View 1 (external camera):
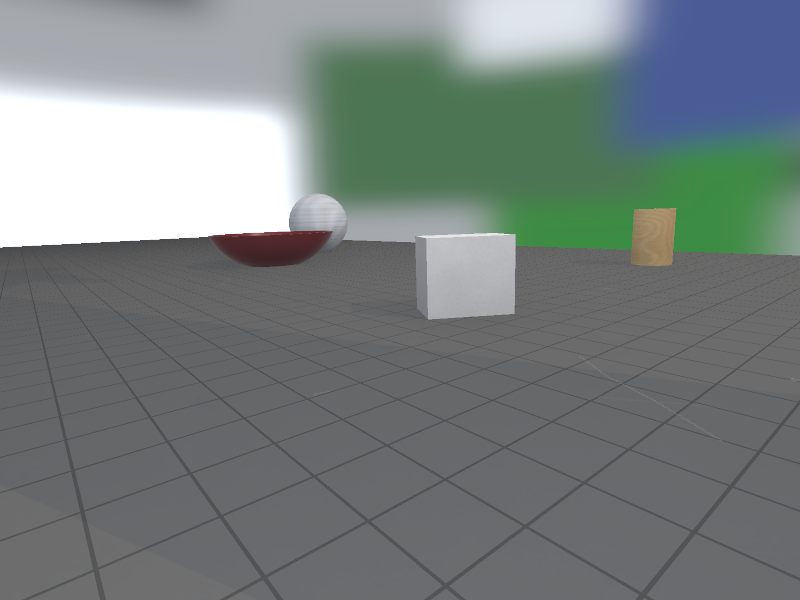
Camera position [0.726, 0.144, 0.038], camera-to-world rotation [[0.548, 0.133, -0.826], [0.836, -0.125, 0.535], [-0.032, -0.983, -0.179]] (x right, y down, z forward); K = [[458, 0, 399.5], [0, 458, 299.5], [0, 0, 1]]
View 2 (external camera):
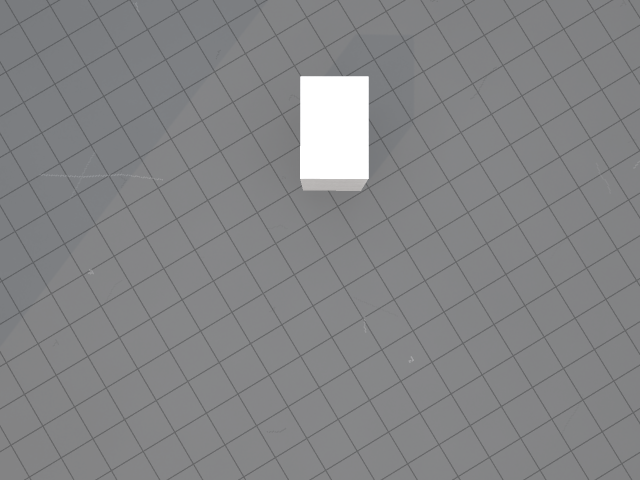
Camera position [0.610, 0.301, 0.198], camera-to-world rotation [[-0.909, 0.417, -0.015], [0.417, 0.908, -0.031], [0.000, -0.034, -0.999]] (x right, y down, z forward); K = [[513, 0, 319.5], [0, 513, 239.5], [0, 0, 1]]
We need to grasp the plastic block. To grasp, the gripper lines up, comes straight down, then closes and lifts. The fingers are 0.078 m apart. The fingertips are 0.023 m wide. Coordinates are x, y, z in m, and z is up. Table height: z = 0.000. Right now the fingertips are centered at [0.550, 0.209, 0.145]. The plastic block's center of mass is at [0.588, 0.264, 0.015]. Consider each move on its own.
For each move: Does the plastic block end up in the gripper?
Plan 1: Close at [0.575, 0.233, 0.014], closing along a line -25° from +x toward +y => No.
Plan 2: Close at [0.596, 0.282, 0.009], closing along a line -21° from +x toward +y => Yes.
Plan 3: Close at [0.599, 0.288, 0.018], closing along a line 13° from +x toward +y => No.
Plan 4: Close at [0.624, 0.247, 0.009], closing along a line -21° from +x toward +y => No.
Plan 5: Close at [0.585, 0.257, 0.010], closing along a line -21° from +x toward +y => Yes.
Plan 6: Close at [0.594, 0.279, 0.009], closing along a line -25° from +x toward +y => Yes.
